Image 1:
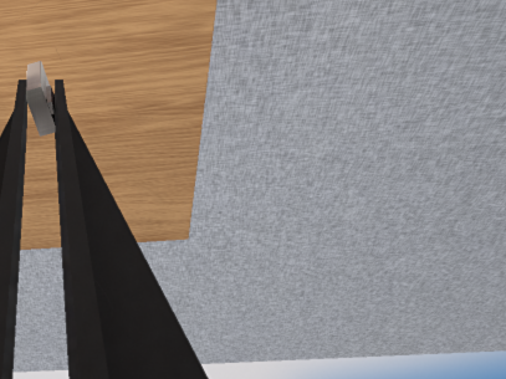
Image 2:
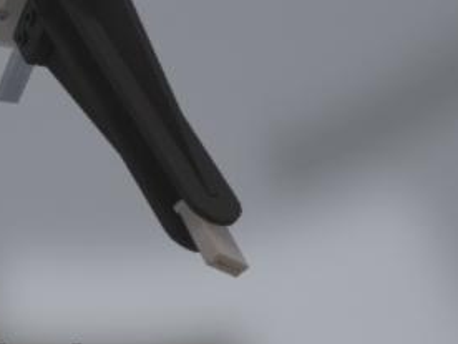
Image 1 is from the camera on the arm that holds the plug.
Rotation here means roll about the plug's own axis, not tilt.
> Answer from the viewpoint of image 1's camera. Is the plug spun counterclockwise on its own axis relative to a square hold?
yes

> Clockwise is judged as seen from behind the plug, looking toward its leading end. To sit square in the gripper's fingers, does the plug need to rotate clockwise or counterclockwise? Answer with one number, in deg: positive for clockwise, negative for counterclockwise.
18

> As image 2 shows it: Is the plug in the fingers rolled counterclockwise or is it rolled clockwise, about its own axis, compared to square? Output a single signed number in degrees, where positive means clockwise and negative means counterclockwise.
18

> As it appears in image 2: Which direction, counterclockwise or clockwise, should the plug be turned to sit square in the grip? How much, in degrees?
18 deg counterclockwise
